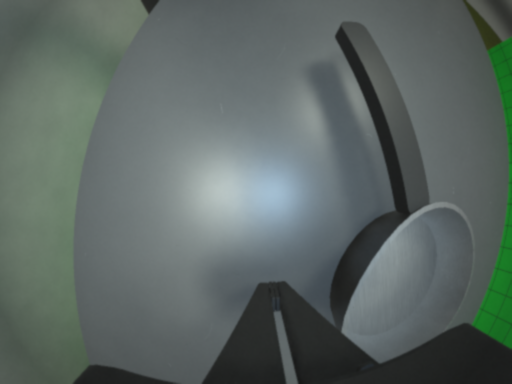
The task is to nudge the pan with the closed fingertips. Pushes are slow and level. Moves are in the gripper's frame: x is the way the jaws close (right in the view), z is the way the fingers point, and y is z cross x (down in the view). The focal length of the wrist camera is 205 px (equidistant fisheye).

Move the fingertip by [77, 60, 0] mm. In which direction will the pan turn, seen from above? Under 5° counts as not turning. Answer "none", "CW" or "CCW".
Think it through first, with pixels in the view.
The push goes from [272, 287] to [364, 334].
In the view, it goes mostly right.
The center of mass is at [403, 275].
The push's line passes below the center of mass.
Pushing right, below the center of mass, turns it counterclockwise.
Answer: CCW
